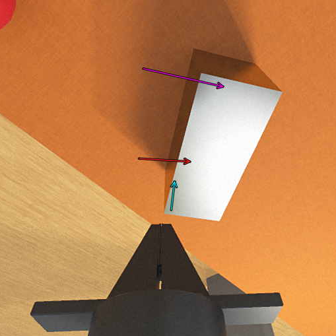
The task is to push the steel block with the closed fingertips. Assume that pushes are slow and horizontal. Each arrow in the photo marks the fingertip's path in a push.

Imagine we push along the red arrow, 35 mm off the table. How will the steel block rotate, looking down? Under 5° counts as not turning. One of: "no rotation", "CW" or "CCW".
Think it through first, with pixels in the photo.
The push goes from (138, 158) to (189, 161).
In the photo, it goes mostly right.
The center of mass is at (207, 142).
The push's line passes below the center of mass.
Pushing right, below the center of mass, turns it counterclockwise.
Answer: CCW
